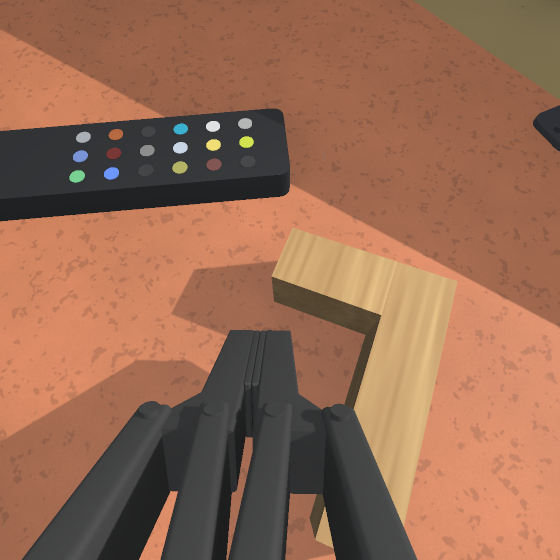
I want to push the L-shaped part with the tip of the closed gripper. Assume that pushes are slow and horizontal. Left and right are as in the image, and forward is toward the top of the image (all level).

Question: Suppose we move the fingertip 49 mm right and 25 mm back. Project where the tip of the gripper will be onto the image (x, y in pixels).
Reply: [404, 427]

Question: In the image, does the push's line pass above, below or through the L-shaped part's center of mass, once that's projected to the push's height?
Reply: Below it

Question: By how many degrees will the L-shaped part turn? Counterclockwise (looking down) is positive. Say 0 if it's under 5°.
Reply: 29
